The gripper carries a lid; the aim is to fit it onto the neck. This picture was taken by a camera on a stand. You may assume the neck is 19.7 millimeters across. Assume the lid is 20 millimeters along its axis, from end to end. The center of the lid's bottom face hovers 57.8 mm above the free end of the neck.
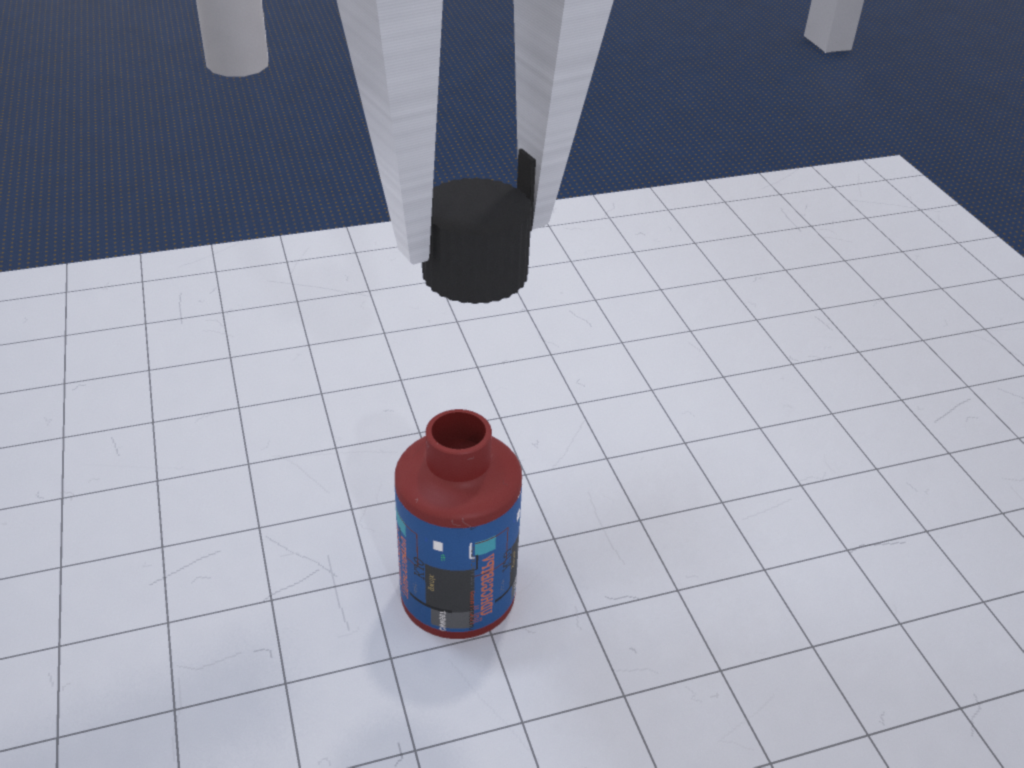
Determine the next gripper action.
Shift the lid 4.1 mm left and 2.4 mm away from the camera. Then push it straight on.

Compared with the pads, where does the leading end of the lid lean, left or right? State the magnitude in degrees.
0 degrees
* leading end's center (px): [475, 272]
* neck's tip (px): [458, 430]
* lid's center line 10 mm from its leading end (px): [475, 239]
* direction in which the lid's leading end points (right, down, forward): [-0.04, 0.76, 0.65]
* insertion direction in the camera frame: [-0.04, 0.76, 0.65]
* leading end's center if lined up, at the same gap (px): [459, 267]
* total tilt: 0 degrees
